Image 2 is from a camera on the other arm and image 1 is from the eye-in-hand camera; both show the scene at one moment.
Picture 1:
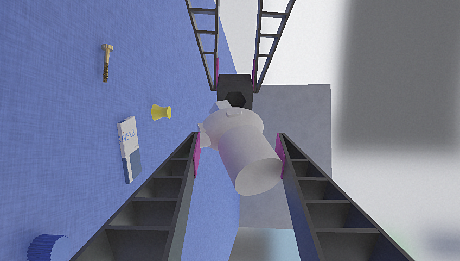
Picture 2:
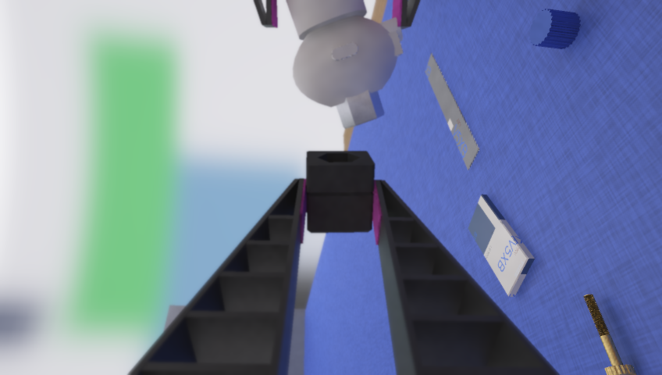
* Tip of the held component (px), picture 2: [364, 121]
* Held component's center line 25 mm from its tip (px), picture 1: [235, 135]
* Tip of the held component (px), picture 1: [220, 109]
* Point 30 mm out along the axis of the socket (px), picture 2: [340, 65]
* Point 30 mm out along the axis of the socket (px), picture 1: [235, 124]
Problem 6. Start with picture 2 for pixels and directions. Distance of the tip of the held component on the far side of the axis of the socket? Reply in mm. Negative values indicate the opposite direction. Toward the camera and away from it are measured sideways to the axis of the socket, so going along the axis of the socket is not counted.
+1
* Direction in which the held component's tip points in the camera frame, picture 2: [0.33, 0.92, 0.19]
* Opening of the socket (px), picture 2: [338, 157]
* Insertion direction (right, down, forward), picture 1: [0.01, -0.50, 0.87]
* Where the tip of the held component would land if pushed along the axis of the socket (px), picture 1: [221, 101]
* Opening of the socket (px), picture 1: [234, 101]
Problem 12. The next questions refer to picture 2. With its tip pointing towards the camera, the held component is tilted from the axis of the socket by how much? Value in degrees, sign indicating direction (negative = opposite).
+6
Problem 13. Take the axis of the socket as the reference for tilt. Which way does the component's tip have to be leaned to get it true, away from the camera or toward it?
Away
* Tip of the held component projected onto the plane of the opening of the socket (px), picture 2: [363, 157]
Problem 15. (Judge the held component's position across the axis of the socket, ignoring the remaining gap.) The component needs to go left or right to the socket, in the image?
Left
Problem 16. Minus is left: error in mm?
8 mm
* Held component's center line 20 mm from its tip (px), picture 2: [344, 62]
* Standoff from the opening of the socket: 12 mm
